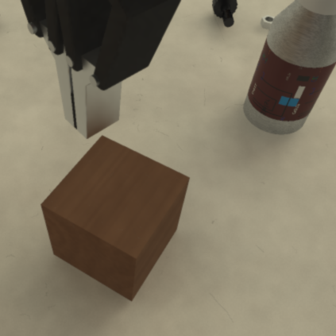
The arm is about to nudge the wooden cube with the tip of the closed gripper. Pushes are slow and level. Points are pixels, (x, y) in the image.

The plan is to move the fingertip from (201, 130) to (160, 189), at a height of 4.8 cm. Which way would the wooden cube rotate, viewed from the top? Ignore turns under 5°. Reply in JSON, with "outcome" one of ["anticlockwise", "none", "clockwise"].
{"outcome": "clockwise"}

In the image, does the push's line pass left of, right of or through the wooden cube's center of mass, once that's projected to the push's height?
Right of it

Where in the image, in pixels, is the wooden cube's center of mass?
(116, 218)

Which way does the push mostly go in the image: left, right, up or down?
down
